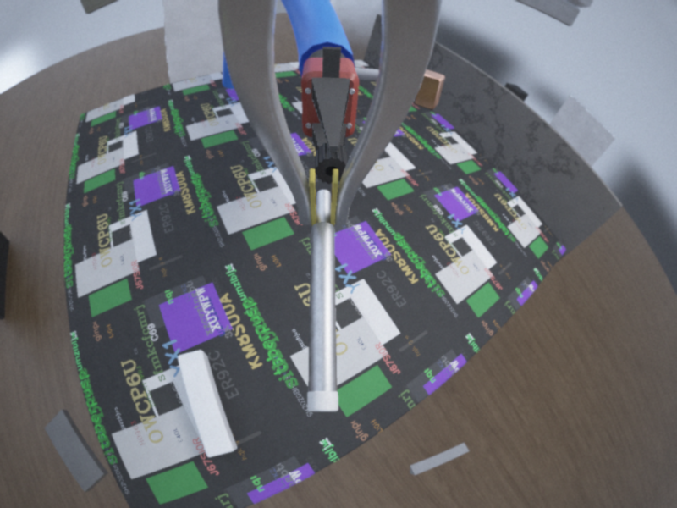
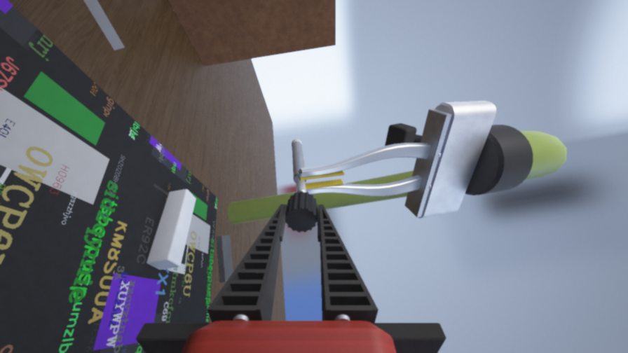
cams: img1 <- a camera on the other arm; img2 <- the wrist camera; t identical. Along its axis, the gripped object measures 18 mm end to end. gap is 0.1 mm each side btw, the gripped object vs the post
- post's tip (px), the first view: (323, 193)
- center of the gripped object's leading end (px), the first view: (331, 171)
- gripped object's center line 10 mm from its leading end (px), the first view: (331, 161)
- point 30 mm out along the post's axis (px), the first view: (324, 159)
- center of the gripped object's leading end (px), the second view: (302, 203)
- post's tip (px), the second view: (301, 194)
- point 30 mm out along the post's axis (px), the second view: (304, 218)
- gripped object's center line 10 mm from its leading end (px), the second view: (301, 212)
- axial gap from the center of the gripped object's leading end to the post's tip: 19.0 mm
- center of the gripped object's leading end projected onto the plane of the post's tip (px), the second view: (300, 189)
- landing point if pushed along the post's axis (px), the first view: (331, 193)
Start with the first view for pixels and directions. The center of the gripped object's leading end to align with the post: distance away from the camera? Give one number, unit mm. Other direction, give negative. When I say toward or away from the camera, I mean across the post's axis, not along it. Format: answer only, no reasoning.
-0.6
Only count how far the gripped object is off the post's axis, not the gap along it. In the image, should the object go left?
Yes
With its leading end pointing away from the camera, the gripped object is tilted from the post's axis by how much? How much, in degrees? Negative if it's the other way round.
-5.4
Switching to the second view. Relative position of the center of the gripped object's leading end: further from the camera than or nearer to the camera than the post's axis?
nearer
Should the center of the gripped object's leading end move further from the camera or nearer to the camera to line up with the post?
further
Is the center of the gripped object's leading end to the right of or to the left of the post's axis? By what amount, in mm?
0.2 mm left
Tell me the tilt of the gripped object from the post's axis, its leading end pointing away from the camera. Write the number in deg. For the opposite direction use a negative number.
-1.0
